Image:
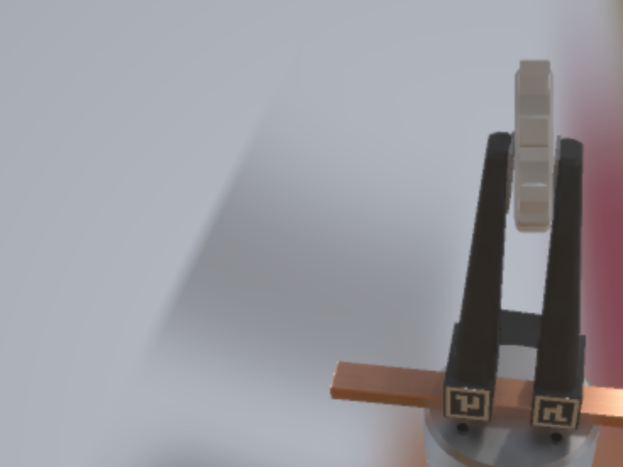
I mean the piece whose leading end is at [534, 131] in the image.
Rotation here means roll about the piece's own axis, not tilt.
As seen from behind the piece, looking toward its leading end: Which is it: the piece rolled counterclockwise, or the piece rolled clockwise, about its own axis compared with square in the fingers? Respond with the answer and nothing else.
clockwise
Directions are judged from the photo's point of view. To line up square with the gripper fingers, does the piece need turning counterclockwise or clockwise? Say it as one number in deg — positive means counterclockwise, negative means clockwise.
-5.5
